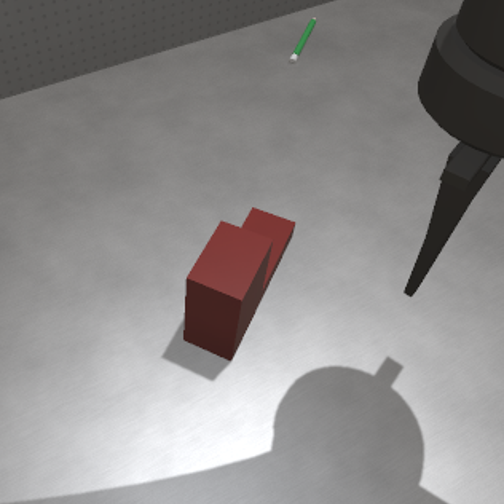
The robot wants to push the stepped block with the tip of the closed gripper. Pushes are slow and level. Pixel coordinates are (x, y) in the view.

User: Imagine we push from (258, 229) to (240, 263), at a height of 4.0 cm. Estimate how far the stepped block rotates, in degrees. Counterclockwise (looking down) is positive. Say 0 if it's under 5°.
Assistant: 0
